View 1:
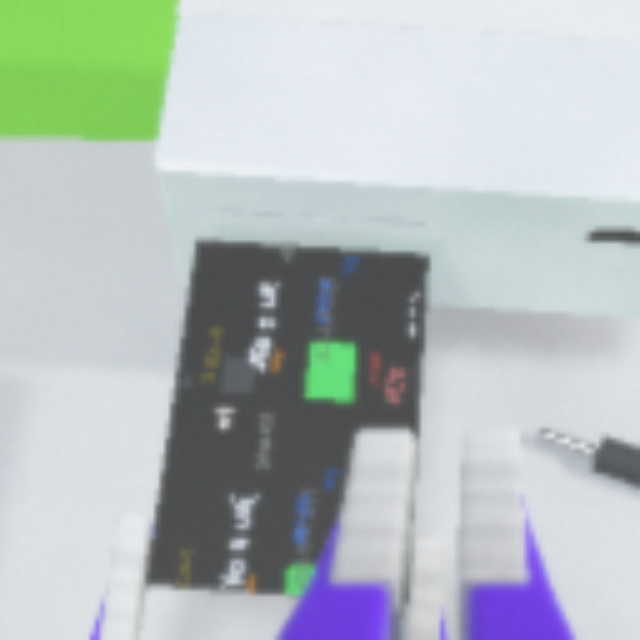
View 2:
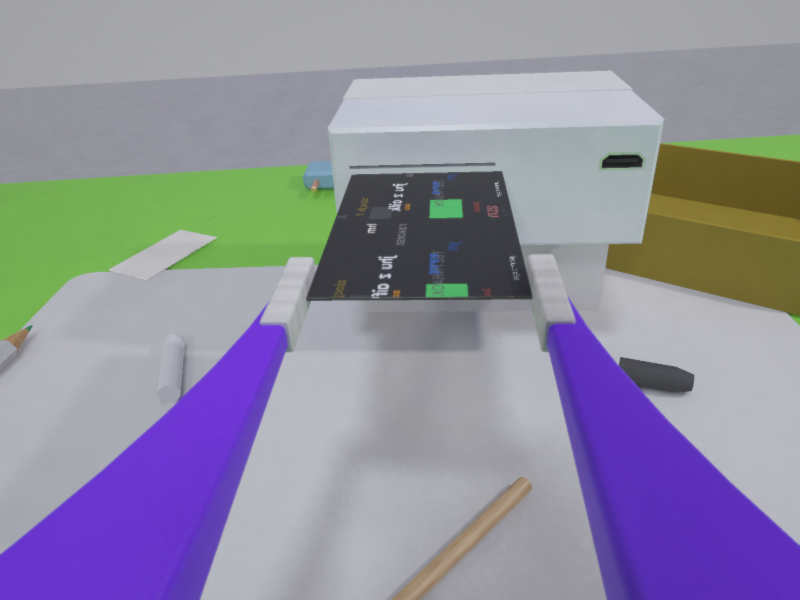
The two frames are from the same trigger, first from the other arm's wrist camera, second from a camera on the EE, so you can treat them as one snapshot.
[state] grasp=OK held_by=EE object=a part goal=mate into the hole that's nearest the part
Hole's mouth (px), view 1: [308, 216]
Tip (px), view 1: [312, 247]
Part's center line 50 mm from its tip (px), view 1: [292, 438]
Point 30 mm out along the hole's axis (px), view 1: [296, 325]
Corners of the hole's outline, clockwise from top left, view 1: [196, 207], [420, 221], [419, 225], [196, 210]
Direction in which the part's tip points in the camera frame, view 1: [0.06, -0.90, 0.42]
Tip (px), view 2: [426, 173]
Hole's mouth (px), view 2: [421, 165]
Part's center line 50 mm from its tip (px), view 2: [422, 233]
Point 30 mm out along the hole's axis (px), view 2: [419, 196]
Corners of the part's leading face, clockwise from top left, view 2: [355, 174], [498, 170], [498, 173], [355, 176]
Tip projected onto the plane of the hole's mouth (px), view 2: [426, 165]
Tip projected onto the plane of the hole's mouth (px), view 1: [316, 216]

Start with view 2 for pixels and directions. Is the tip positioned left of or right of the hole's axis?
Right

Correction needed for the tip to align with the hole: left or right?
Left

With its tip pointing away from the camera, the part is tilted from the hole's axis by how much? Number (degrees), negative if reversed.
0
